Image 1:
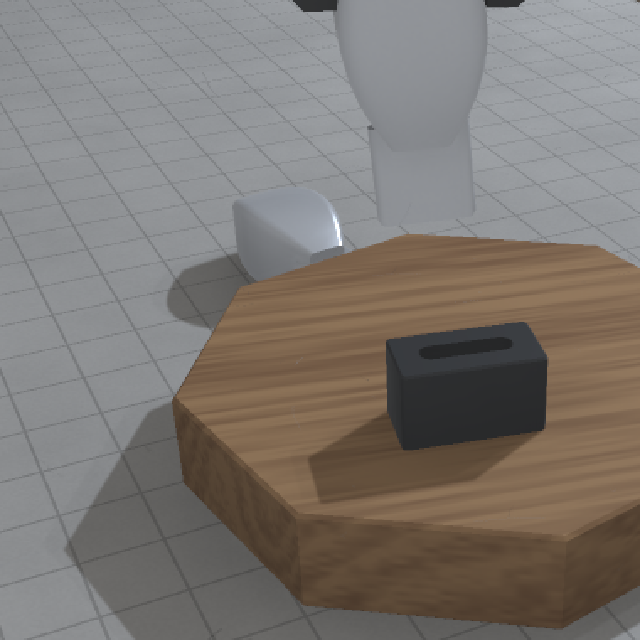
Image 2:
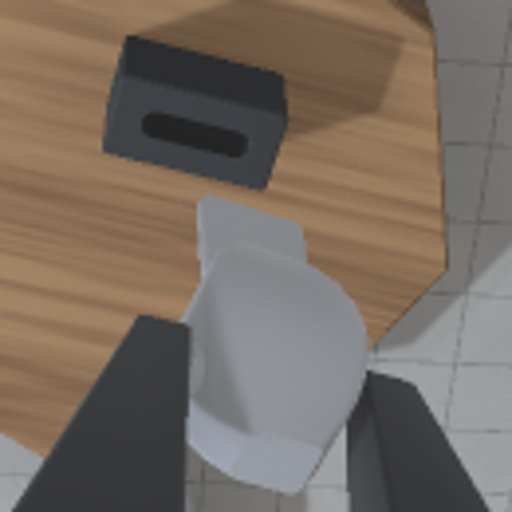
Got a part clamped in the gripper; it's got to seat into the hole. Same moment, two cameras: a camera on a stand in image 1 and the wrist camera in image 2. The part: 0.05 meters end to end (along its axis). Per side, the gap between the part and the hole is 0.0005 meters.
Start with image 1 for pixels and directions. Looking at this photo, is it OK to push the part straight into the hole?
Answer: No. Swing the part's back end 4 deg to the right and 4 deg nearer to the camera, pivoting on its leading end. Roll it 7 deg anticlockwise, as seen from its back end. Shift the part 6 mm to the right and 4 mm further from the camera. Then guide it straight in.
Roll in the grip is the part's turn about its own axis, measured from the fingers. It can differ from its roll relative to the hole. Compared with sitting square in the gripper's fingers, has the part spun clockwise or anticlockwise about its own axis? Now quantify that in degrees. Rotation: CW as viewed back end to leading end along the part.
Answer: Clockwise, 7 deg
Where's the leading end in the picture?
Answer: (427, 218)
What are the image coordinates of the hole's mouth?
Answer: (466, 347)
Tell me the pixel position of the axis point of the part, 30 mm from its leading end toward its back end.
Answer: (409, 28)
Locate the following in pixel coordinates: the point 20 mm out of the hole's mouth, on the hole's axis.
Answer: (466, 243)
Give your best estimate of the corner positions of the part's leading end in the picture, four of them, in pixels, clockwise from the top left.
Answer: (380, 220), (471, 209), (474, 216), (382, 227)
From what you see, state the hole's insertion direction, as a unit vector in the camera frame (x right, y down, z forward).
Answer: [-0.01, 0.84, 0.54]
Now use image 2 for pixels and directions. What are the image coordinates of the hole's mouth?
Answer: (195, 135)
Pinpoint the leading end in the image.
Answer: (249, 217)
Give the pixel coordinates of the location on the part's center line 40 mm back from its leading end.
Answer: (269, 407)
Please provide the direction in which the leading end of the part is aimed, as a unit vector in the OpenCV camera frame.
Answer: [-0.07, -0.61, 0.79]
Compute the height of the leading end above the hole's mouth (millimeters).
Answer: 26 mm
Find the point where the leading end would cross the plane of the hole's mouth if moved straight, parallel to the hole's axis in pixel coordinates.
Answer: (245, 132)
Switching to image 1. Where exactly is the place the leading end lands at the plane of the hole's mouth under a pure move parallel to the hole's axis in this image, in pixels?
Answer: (429, 360)
